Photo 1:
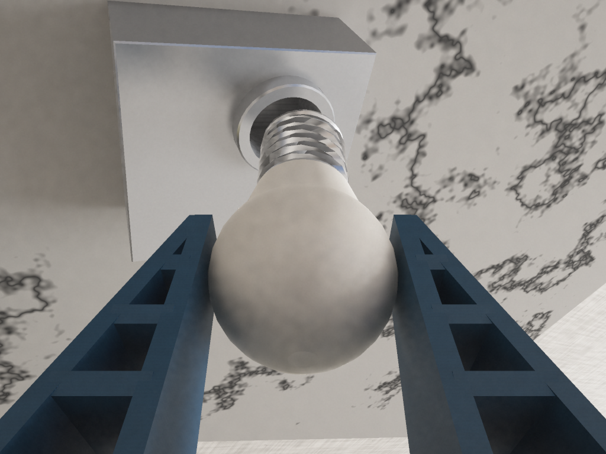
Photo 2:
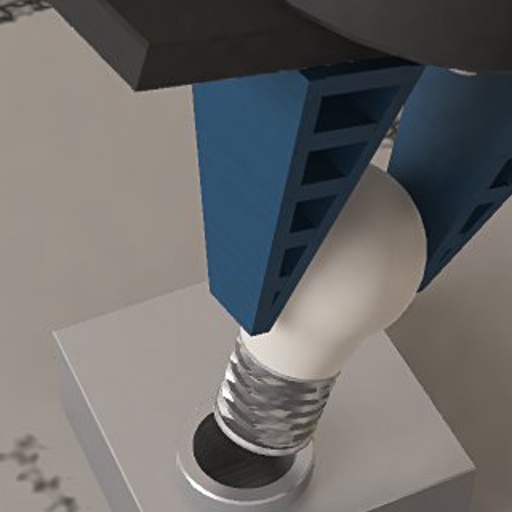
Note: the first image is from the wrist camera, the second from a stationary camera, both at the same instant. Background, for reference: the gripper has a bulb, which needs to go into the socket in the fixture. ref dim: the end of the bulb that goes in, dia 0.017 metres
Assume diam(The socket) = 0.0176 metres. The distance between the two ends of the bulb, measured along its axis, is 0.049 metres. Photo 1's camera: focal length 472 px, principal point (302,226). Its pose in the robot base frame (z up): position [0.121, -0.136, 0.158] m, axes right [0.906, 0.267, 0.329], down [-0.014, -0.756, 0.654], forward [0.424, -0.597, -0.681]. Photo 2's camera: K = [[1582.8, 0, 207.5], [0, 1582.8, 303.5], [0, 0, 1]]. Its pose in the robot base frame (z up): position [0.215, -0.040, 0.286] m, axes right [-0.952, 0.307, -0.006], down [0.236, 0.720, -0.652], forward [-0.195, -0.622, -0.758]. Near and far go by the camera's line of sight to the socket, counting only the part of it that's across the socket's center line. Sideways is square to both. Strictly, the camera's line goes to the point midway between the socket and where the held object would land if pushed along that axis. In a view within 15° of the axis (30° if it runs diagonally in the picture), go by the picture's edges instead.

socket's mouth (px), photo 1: (287,133)
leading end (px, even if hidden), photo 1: (303,144)
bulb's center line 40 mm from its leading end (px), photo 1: (303,304)
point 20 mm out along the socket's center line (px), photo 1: (318,186)
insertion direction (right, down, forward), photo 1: [-0.33, -0.65, 0.68]
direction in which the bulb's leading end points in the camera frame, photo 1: [0.00, -0.69, 0.72]
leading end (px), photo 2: (262,421)
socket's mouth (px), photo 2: (245,444)
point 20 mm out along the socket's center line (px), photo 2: (246,370)
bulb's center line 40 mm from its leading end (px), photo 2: (341,223)
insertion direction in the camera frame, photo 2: [0.01, 0.65, 0.76]
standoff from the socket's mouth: 1.11 cm
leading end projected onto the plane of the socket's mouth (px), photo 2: (260,461)
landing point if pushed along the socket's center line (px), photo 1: (286,117)
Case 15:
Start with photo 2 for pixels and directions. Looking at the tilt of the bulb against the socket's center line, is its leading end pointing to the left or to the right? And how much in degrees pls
left, 15°
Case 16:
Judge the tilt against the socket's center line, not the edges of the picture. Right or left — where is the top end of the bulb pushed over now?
It is pushed over to the right.
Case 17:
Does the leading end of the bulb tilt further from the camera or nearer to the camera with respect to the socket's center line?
nearer
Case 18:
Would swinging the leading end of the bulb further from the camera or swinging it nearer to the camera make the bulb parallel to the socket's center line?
further
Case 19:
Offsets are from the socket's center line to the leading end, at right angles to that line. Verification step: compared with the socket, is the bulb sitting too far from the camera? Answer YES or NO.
NO
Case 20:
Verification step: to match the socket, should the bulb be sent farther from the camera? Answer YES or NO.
YES
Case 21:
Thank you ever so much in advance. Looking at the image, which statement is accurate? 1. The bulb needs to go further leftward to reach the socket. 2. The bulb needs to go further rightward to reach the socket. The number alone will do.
1
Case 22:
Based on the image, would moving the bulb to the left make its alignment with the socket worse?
No
